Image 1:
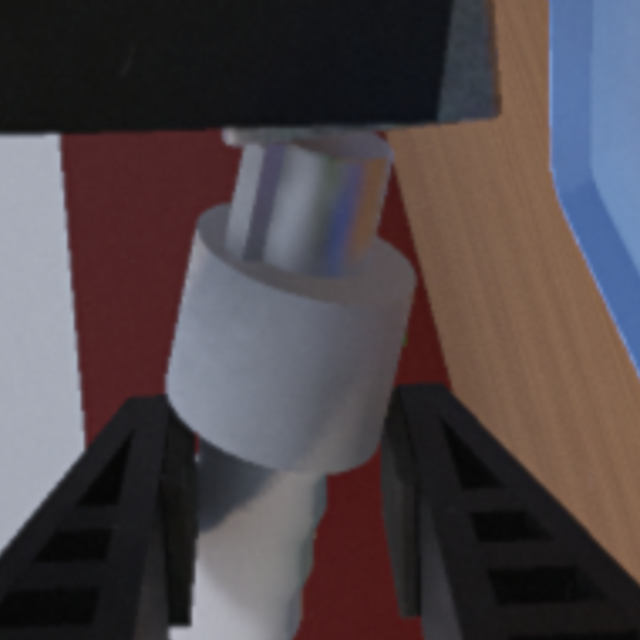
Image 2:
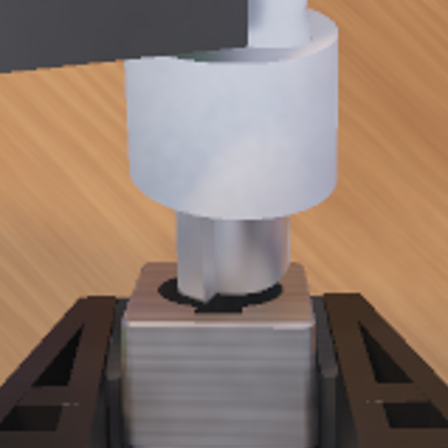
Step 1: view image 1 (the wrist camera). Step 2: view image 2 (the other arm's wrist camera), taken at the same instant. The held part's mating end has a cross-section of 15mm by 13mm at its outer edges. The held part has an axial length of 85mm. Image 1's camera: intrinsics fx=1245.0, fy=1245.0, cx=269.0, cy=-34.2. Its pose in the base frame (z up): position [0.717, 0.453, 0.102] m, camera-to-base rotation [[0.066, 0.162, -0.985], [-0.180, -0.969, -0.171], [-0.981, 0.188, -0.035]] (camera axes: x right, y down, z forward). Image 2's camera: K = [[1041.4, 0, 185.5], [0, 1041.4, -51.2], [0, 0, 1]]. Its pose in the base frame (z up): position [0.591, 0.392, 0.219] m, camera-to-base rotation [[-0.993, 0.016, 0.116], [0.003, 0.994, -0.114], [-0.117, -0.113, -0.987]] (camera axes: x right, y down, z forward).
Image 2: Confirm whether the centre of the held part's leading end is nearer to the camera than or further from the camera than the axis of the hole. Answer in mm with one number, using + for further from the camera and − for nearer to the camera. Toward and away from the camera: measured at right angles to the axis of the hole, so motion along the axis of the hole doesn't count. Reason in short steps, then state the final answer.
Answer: Image 2: tip at [233, 263], hole at [220, 289]
Image 1: tip at [329, 136], hole at [355, 102]
Let g be the gap along the axis, d the offset away from image 2's camera, and s the offset to the right in image 2
s ≈ 1.5 mm
In image 2 it looks 2.8 mm out along the axis: 0.96 g + 0.28 d = 2.8
In image 1 it looks -2.8 mm across the axis (right is positive): 1.0 d - 0.03 s = -2.8
Solving: g = 3.7 mm, d = -2.8 mm
Final answer: -2.8

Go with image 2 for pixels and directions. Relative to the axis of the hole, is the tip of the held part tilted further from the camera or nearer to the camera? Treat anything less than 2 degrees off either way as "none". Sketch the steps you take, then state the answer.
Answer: If it were straight, the held part would be seen about 75° from end-on
It's seen about 58° from end-on
Its tail end leans 75 - 58 = 17° nearer to the camera, so its tip points further from the camera
Final answer: further

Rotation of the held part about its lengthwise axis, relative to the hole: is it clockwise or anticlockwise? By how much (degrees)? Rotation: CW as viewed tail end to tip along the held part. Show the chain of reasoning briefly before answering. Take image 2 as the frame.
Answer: Across its tip, its midline runs from [189, 248] to [279, 279]
Matched to the hole, that would run from [180, 263] to [286, 264]
So it's rolled about 32° clockwise
Final answer: 32 degrees clockwise
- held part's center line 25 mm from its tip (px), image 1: [279, 369]
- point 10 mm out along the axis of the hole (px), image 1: [364, 200]
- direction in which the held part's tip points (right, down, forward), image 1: [0.19, -0.97, -0.16]
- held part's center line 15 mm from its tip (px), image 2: [231, 144]
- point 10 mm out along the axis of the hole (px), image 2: [219, 203]
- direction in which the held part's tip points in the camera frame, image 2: [0.03, 0.97, 0.26]
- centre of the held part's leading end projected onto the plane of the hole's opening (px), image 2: [233, 295]
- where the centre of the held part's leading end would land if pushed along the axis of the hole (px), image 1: [326, 100]

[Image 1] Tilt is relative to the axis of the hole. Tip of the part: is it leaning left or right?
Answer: Right.

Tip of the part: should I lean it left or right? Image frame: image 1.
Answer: Left.
